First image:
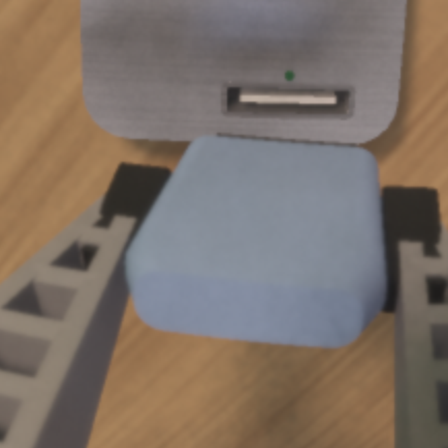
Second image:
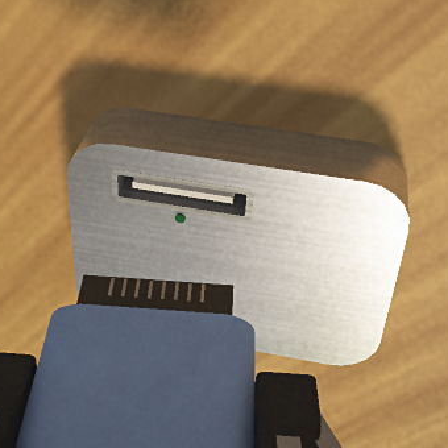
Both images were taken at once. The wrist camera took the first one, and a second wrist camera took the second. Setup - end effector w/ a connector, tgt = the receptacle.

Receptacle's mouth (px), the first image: [288, 101]
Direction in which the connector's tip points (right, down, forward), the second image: [0.06, -0.61, 0.79]
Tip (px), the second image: [158, 288]
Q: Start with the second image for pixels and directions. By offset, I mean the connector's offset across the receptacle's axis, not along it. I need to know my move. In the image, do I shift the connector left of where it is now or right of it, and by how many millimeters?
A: Left of it, 2 mm
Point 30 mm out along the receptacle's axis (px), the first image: [298, 168]
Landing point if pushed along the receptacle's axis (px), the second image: [189, 196]
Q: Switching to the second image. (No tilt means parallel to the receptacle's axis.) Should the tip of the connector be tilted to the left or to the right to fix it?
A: The tip should be tilted to the right.
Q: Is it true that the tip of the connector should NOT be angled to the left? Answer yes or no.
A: yes
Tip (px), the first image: [285, 151]
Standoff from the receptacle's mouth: 23 mm
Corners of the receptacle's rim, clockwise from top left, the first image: [227, 87], [349, 90], [348, 114], [226, 111]
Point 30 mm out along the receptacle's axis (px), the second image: [137, 318]
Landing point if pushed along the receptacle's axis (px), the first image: [280, 100]
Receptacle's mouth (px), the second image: [181, 195]
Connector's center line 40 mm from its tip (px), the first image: [255, 272]
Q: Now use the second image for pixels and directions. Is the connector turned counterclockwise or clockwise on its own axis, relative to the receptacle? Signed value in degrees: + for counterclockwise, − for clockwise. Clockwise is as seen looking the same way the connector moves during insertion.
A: -0.3
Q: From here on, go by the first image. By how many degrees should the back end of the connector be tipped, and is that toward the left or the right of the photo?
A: 7.5°, toward the right.
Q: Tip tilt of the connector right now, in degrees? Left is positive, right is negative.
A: -7.5°
